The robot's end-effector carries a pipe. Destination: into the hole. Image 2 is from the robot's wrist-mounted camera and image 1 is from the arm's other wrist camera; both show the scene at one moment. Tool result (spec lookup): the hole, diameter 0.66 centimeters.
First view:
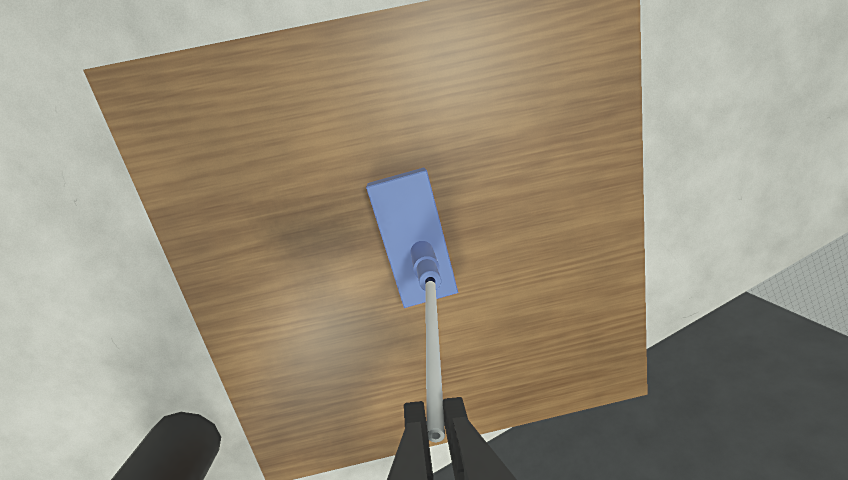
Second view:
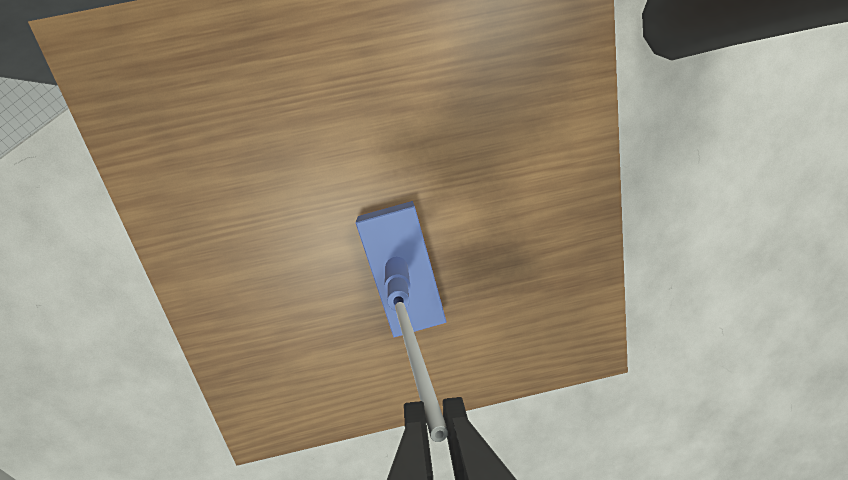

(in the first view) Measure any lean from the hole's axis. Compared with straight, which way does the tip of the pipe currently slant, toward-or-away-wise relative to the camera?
Toward the camera

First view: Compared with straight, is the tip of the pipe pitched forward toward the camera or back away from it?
The tip is pitched forward toward the camera.

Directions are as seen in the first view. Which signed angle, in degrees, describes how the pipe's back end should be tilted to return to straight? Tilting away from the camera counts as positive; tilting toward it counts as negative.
-2°

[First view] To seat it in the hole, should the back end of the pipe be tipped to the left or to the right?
right

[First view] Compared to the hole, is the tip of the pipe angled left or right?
Right.

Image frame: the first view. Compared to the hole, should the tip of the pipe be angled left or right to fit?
Left.
